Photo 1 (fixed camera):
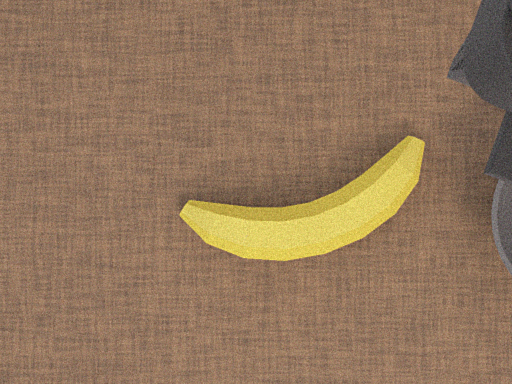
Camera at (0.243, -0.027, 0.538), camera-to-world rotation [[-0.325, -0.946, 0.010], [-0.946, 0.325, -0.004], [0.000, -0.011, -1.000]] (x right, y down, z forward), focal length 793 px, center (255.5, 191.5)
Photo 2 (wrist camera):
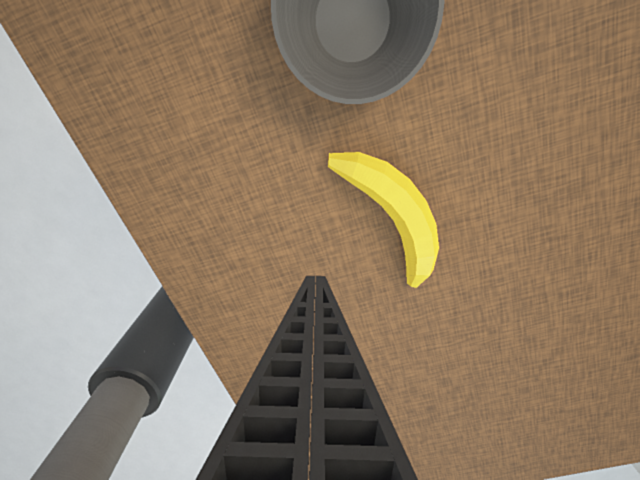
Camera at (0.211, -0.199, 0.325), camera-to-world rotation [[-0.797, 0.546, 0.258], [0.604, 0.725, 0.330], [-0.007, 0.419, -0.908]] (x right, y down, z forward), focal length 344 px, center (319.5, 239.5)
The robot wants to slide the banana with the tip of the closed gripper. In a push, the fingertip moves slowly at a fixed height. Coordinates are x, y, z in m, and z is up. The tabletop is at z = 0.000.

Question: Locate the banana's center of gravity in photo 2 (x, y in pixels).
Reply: (401, 215)

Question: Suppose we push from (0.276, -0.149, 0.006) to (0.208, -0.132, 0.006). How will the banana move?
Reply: It slides, and turns clockwise by about 20° (seen from above).
